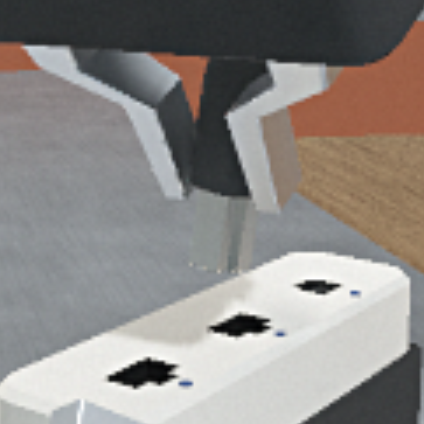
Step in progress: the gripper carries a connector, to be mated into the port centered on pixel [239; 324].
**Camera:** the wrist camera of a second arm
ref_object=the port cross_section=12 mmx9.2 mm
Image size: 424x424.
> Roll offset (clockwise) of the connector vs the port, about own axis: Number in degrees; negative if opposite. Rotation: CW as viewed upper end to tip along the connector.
0
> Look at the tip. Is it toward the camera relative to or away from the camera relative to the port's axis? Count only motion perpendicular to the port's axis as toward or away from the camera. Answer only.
away
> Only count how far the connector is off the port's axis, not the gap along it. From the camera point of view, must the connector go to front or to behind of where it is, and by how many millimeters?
To front, 12 mm
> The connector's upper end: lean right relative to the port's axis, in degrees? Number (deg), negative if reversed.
7
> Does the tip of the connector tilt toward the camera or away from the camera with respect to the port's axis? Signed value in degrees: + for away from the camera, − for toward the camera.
1
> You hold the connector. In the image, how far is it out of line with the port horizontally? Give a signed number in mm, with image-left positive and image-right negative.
+4 mm
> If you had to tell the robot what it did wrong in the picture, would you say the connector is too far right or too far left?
I'd say it's too far left.
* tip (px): [219, 263]
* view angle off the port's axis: 71 degrees
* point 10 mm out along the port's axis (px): [241, 270]
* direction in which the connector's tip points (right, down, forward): [-0.15, 0.99, 0.09]
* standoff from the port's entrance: 8 mm
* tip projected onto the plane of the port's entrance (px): [218, 303]
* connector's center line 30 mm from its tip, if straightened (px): [223, 107]
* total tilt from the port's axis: 7 degrees
